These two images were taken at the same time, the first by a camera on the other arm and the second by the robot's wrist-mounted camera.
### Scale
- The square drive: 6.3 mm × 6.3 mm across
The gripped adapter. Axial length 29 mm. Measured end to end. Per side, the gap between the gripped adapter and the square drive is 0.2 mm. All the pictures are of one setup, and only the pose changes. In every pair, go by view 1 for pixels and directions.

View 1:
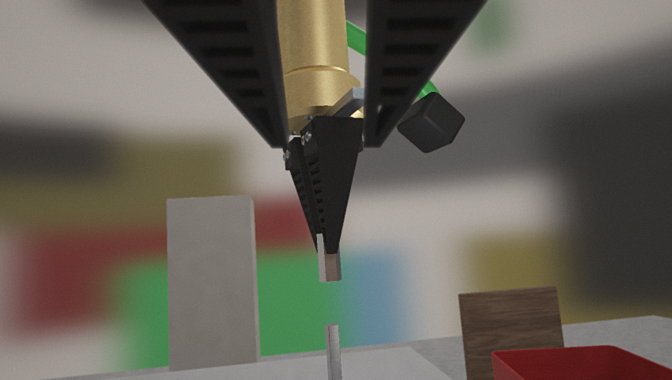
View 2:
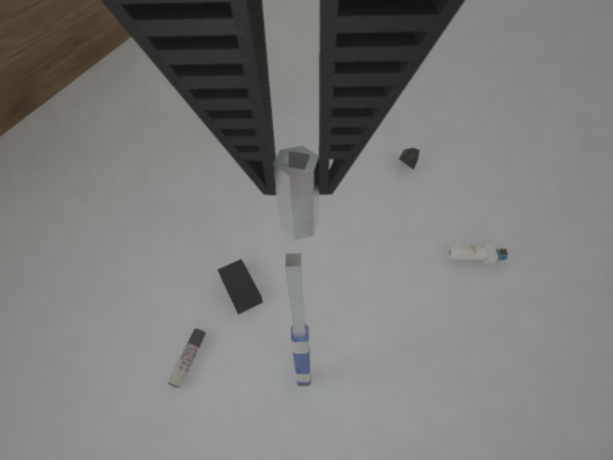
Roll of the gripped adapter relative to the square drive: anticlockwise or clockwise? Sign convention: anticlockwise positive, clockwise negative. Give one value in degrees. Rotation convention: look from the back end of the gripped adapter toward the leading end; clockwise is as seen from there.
-14.5
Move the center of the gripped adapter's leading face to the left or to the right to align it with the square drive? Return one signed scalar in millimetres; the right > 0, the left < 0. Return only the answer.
-1.2
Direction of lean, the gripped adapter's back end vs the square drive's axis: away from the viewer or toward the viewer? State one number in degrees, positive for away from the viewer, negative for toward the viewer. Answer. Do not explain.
0.0
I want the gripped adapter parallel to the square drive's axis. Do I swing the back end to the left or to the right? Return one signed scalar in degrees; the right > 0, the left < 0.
0.0

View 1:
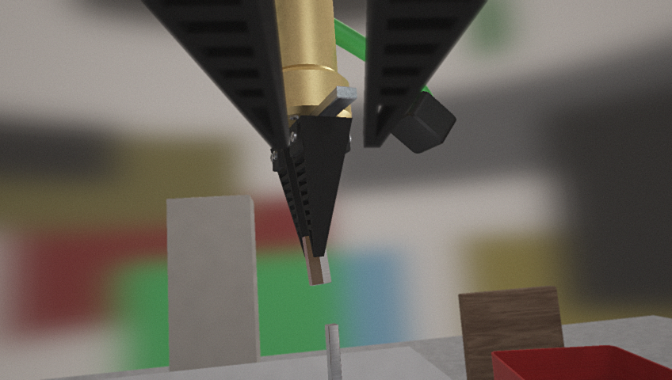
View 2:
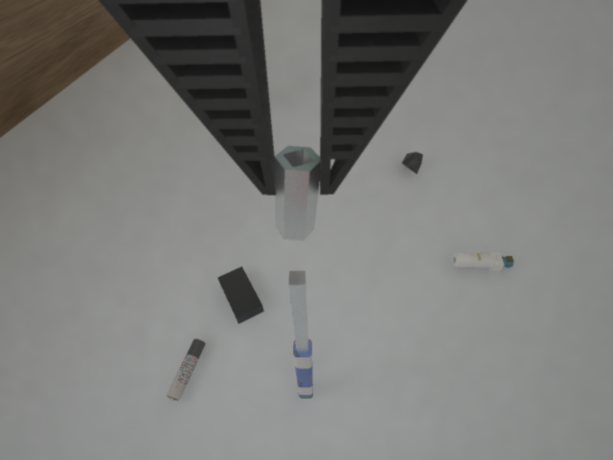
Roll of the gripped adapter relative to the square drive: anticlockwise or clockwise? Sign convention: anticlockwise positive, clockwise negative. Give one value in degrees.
28.4
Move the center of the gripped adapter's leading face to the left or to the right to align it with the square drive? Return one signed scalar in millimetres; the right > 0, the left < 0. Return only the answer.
4.9
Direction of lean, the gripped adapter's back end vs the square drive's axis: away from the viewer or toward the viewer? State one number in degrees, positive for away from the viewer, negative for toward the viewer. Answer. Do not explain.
2.8
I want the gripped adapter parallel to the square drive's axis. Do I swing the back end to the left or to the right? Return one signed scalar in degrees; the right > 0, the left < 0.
5.5

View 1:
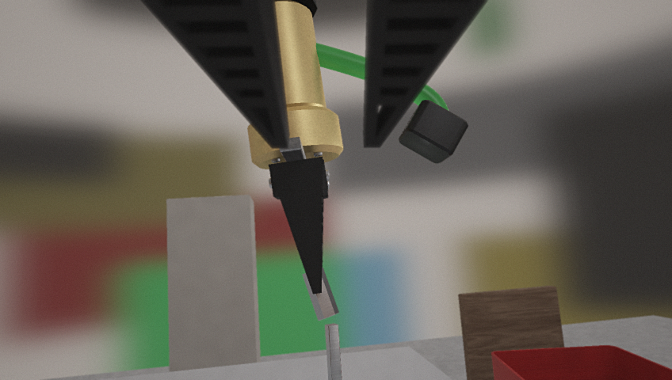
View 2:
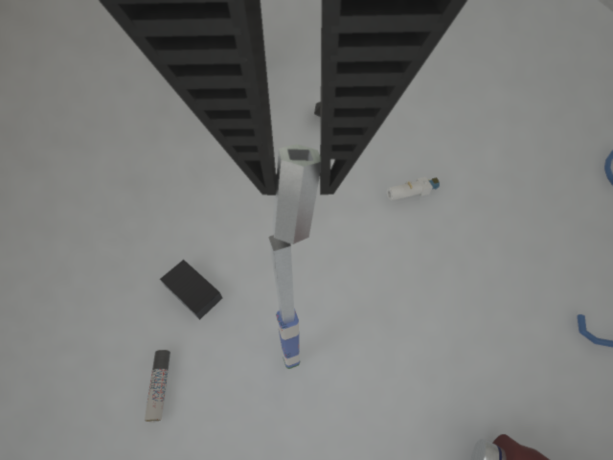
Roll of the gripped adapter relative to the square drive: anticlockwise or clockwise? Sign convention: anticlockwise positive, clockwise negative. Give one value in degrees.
-11.6
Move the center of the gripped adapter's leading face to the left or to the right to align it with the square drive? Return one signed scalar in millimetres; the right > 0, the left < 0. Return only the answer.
1.3
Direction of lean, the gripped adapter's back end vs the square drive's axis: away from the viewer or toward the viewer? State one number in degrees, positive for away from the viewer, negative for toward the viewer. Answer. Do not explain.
7.0
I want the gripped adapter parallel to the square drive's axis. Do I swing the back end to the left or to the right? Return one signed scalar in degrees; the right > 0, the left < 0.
16.3

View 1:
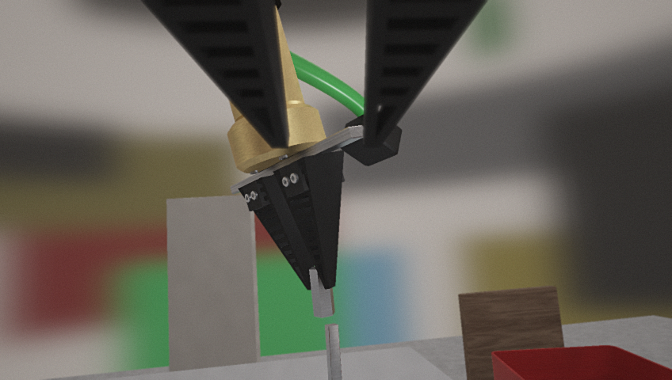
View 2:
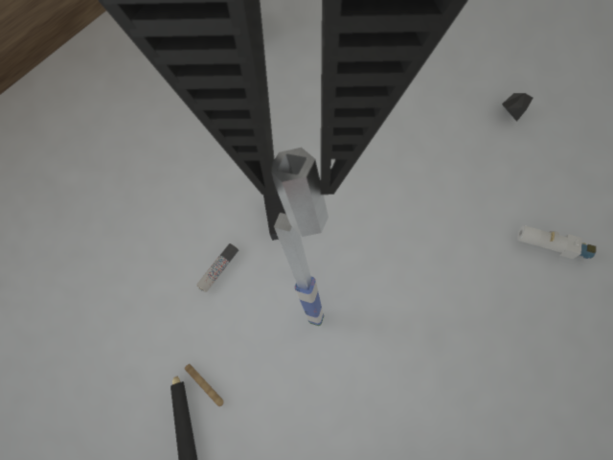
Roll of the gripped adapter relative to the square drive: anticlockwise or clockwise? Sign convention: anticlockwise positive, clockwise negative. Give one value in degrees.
-3.5
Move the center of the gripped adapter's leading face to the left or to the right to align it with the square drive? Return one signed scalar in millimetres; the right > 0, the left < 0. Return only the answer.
3.7
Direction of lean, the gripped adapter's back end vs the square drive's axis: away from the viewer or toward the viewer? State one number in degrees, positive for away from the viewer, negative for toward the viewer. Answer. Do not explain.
-7.9
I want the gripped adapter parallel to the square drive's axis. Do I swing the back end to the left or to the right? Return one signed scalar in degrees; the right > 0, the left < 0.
2.2

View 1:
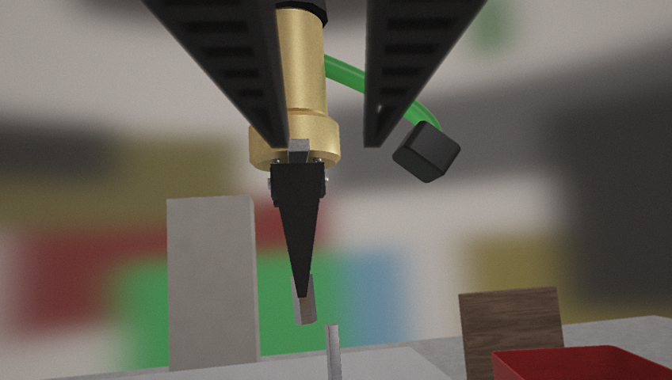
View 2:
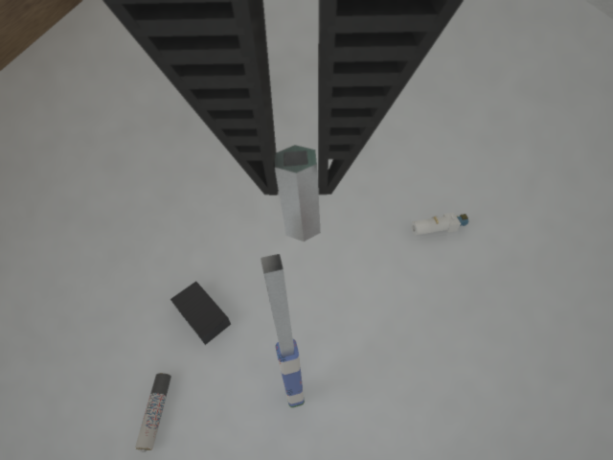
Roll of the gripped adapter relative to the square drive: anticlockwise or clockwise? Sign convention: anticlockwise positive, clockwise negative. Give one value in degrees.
-11.1
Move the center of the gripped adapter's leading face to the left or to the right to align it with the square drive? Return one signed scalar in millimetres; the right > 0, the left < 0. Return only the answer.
14.7
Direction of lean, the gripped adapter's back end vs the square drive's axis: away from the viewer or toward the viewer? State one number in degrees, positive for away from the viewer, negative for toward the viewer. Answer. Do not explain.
-2.7
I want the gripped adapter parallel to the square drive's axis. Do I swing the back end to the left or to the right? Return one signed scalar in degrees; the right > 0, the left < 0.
2.6
